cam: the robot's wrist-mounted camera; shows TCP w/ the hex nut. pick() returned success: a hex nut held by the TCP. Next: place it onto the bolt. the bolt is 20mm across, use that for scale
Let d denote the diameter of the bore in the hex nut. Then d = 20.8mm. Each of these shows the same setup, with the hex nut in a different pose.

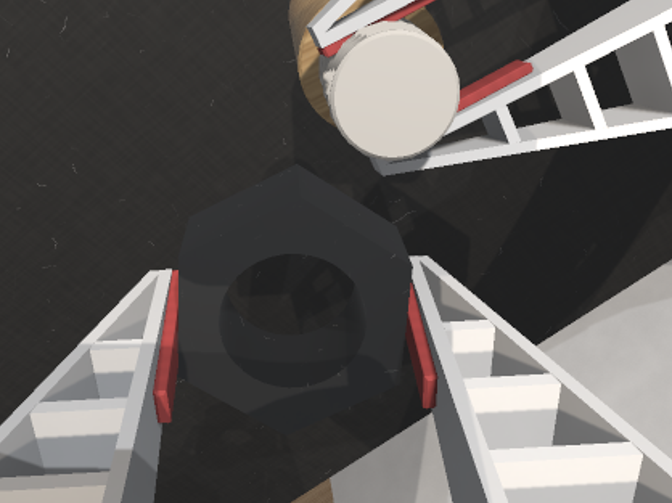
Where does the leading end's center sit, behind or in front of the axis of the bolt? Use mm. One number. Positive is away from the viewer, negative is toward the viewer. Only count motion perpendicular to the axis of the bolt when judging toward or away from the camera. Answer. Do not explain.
23.2
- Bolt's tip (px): [395, 97]

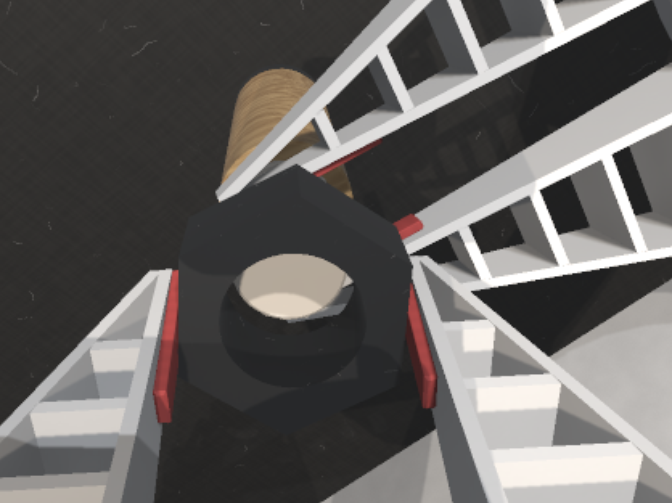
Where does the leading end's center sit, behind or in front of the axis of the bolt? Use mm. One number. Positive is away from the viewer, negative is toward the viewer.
-0.3
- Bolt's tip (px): [289, 267]
